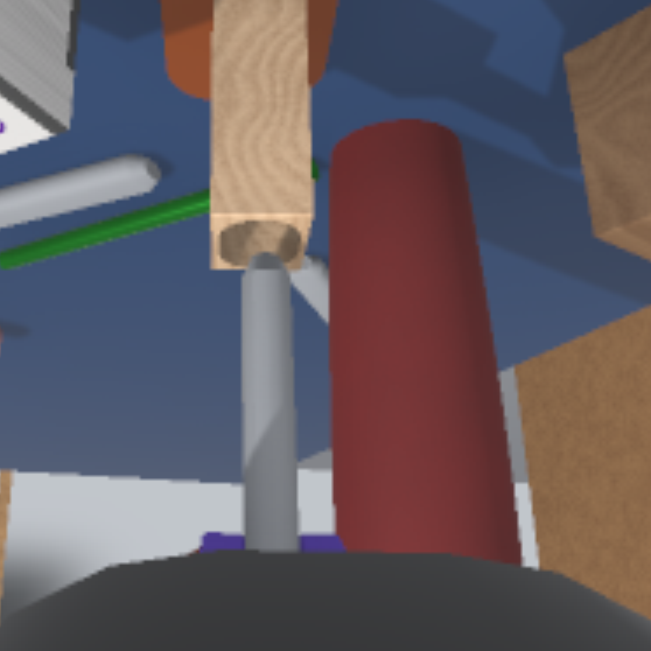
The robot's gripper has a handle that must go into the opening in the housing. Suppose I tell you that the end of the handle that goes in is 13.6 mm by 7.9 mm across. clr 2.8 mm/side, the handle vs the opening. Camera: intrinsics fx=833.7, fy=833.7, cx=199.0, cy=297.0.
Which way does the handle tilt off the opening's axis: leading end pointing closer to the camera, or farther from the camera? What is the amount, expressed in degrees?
0 deg
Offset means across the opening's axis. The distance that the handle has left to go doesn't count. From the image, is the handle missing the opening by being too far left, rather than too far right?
No
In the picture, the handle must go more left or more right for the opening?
More left
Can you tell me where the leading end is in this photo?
(264, 262)
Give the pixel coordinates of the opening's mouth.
(259, 245)
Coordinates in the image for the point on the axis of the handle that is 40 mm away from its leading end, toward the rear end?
(270, 506)
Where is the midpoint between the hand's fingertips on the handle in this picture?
(270, 583)
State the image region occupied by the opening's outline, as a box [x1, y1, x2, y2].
[218, 220, 301, 268]
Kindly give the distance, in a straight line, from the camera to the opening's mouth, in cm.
14.0 cm
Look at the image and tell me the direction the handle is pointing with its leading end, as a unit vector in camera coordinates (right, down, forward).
[0.01, -0.93, 0.36]
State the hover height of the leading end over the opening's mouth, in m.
0.0022 m
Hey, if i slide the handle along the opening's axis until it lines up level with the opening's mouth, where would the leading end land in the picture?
(264, 250)
